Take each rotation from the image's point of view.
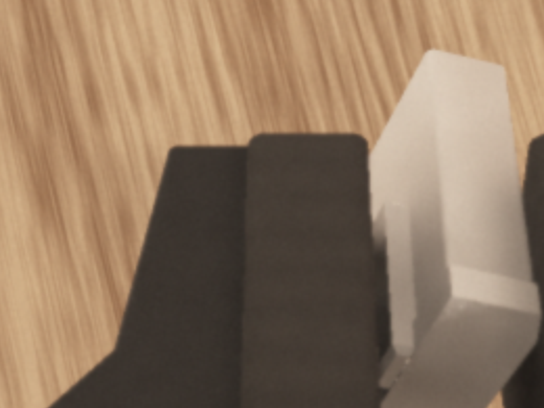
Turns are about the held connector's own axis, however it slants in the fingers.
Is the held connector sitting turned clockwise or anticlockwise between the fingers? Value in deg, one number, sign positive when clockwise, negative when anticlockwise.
+19
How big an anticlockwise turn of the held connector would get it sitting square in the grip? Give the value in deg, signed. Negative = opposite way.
+19
